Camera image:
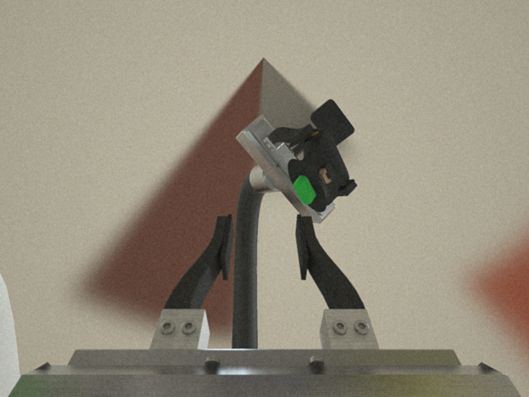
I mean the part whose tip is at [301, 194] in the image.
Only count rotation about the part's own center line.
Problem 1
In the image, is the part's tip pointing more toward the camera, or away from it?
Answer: toward
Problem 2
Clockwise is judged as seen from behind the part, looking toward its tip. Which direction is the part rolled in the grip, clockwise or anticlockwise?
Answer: anticlockwise
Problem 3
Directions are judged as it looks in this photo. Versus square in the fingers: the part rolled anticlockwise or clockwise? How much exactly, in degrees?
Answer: clockwise, 14°
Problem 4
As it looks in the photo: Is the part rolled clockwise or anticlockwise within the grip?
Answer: clockwise
